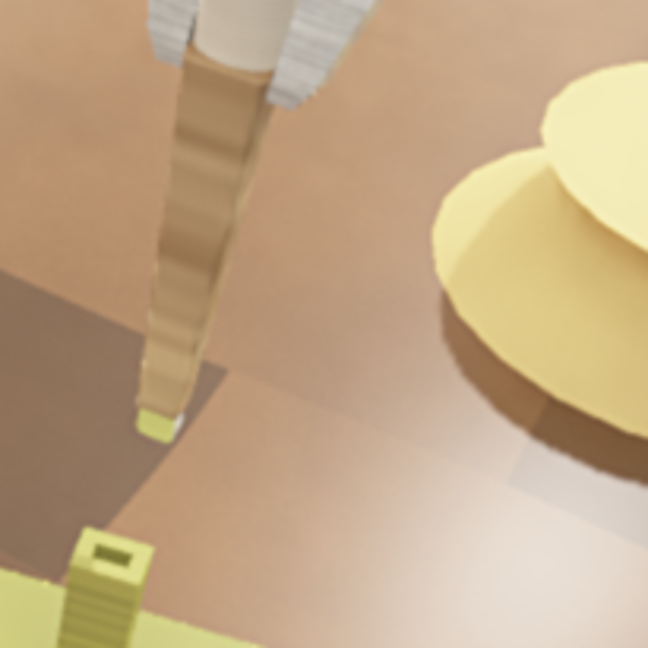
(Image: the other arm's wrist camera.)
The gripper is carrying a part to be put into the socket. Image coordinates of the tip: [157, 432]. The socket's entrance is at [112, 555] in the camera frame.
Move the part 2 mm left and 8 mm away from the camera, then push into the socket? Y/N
No. That move goes the wrong way. Tilt the part's tail end 8 degrees away from the camera, pivoting on its tip. Twist it 8 degrees counterclockwise, as seen from its tail end. Shift the part 2 mm left and 8 mm toward the camera. Then push it straight in.
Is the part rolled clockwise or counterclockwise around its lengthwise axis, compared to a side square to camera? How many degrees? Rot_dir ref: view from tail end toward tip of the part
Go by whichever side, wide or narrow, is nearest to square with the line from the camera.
Unclear from this view: probably between 21 degrees clockwise and 7 degrees counterclockwise. I'd look again from closer, or from another side.
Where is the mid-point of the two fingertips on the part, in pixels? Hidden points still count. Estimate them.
[229, 81]
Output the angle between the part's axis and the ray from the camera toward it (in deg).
41 degrees
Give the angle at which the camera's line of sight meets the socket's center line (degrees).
44 degrees
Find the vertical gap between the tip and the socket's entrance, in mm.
8 mm
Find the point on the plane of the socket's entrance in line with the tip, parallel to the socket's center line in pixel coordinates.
[142, 498]
